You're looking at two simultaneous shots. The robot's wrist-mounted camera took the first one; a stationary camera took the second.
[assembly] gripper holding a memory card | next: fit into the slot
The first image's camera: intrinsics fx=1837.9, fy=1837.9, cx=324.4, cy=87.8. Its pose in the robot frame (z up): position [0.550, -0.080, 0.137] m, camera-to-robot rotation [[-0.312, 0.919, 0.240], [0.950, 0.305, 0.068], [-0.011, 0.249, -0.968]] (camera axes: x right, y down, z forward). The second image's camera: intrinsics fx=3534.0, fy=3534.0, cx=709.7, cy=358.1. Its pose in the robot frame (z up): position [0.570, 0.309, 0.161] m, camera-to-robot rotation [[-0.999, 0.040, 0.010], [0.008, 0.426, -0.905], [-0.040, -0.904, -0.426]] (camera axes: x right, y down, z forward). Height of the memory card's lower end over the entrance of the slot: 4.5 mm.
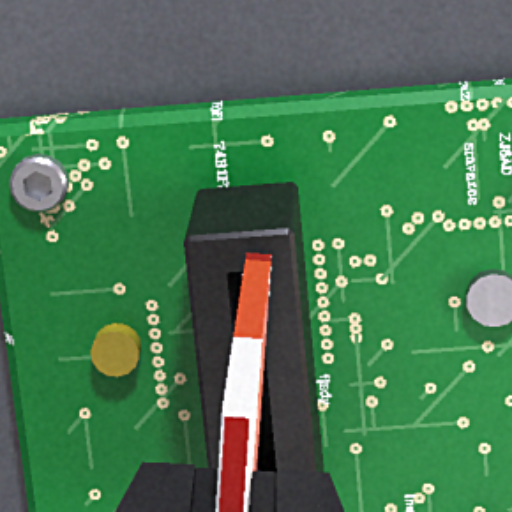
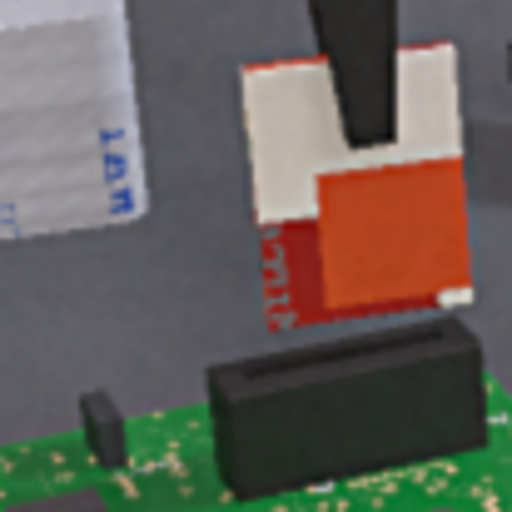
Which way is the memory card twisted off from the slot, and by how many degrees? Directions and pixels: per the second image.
Clockwise, 9°
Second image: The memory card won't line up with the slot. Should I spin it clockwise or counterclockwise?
Spin it 9° counterclockwise.
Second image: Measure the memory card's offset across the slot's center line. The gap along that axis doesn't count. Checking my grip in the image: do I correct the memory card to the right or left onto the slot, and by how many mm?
Left, 3.5 mm
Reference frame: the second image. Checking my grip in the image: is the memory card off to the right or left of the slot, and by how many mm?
Right, 3.5 mm
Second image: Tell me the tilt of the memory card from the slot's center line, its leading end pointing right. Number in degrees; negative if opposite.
0
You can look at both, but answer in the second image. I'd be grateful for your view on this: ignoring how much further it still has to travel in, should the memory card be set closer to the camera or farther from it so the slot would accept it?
closer
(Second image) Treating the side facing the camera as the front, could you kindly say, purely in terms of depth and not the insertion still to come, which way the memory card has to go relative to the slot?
Toward the front
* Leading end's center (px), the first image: [250, 385]
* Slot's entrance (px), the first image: [255, 402]
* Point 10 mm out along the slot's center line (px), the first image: [249, 452]
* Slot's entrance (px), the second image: [344, 354]
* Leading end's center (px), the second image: [370, 313]
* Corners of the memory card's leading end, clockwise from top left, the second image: [267, 324], [469, 296], [472, 303], [269, 331]
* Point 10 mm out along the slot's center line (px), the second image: [336, 276]
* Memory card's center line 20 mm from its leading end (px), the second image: [356, 155]
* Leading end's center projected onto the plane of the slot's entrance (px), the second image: [373, 348]
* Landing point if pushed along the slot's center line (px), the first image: [252, 364]
